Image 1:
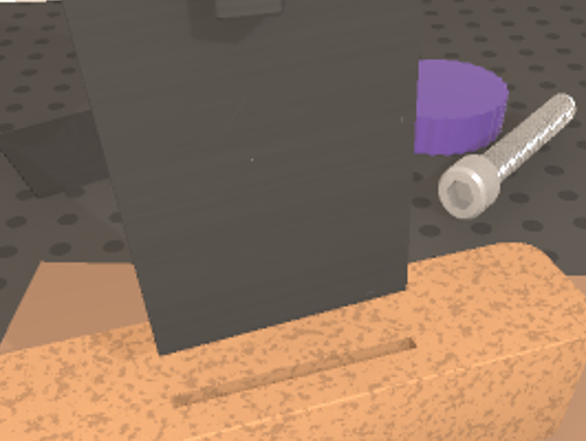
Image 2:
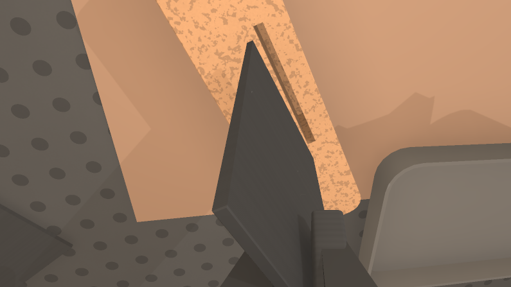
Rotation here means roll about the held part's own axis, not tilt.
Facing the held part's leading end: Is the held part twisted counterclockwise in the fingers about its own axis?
No
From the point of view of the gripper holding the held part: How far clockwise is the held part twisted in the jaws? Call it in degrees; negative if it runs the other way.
-23.1
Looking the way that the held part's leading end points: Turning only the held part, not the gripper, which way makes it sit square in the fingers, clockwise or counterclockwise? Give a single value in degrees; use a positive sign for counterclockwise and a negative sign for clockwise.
-23.1
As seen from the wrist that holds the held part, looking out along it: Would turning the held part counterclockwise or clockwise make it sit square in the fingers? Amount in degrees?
Clockwise, 23.1 degrees
